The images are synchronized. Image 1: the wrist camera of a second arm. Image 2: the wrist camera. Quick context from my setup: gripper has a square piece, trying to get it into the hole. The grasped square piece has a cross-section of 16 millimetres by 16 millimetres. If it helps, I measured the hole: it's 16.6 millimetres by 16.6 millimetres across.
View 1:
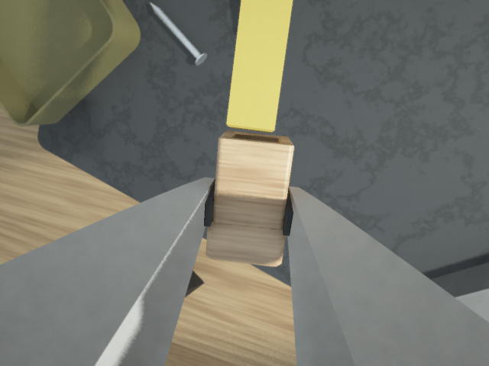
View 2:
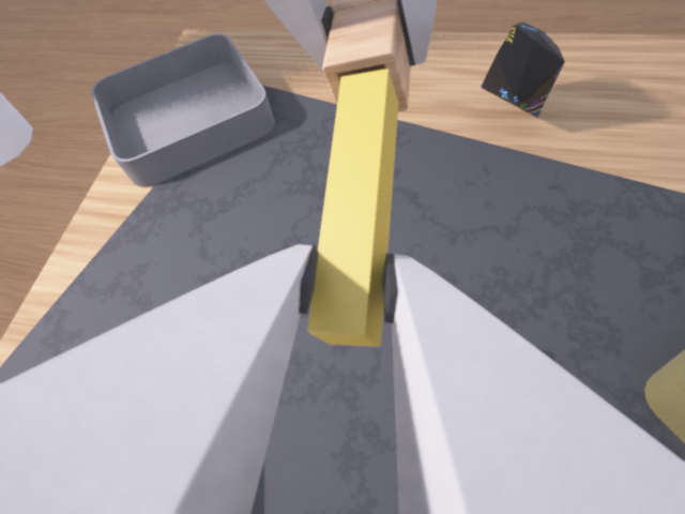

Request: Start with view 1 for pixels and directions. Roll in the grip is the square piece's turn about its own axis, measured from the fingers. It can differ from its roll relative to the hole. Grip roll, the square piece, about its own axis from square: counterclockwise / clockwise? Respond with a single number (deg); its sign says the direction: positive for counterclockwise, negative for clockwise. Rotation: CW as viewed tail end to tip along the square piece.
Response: 20
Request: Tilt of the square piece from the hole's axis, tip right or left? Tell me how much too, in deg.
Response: left, 1 degree
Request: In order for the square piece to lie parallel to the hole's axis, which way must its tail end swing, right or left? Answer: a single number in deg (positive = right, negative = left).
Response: -1
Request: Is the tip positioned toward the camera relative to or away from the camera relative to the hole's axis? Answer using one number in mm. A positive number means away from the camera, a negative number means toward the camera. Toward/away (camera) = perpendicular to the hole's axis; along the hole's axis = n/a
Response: -2.2
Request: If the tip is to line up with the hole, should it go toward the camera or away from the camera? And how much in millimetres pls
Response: away, 2.2 mm
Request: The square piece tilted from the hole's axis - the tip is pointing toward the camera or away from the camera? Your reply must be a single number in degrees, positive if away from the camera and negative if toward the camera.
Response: -7
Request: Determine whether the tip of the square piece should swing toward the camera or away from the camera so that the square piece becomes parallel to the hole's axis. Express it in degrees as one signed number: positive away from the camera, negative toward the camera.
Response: 7
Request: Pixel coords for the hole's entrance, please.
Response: x=256, y=137
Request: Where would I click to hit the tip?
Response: x=250, y=129
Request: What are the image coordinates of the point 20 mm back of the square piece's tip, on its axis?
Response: x=258, y=71
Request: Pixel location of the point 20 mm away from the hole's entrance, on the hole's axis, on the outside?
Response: x=263, y=79
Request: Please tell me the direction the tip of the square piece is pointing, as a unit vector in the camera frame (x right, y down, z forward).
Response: [-0.13, 0.98, 0.14]
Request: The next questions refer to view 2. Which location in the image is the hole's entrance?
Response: x=366, y=89
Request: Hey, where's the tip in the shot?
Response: x=370, y=88
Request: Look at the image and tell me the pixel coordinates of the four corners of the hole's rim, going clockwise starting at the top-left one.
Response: x=336, y=74, x=383, y=65, x=394, y=104, x=351, y=111
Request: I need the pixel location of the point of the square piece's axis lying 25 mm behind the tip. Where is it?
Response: x=364, y=150
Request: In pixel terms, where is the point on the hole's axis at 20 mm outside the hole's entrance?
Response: x=360, y=131
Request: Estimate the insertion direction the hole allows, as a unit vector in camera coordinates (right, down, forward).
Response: [0.12, -0.87, 0.47]
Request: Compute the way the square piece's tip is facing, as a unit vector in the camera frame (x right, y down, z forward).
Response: [0.10, -0.93, 0.35]
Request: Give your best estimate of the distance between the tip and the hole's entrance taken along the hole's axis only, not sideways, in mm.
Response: 2.6 mm
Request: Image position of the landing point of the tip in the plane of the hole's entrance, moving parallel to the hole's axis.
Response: x=371, y=83
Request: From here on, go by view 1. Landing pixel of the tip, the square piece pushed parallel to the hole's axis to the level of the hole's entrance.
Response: x=249, y=137
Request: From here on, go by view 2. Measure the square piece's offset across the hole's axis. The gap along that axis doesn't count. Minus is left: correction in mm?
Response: -1.5 mm
